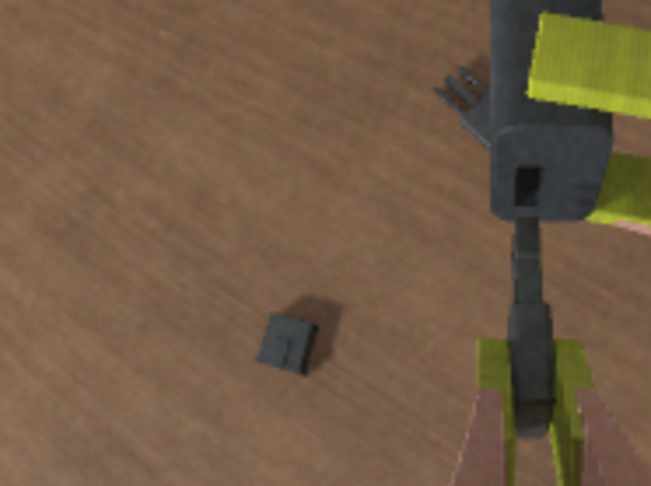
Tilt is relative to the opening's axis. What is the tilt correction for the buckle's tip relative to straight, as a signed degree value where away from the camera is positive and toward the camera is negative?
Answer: -6.6°
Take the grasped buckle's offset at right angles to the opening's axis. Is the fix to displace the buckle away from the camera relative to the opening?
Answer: No
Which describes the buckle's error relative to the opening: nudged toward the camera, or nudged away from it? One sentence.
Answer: It's nudged away from the camera.
